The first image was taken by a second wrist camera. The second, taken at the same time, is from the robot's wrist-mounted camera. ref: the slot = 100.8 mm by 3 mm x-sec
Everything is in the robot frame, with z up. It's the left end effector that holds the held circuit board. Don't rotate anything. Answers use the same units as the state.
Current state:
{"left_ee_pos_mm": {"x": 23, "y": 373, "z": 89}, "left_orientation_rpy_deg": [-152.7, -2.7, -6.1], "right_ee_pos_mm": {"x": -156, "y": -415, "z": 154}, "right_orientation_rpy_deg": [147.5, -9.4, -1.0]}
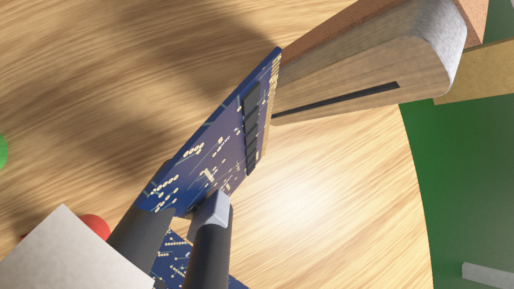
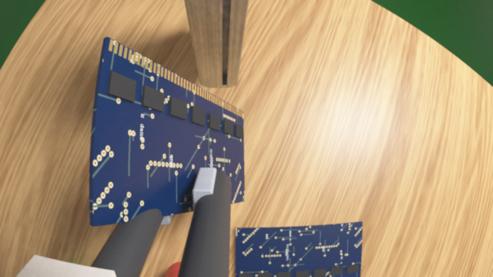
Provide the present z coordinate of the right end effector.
154 mm
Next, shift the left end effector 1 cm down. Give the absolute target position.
{"x": 23, "y": 373, "z": 79}
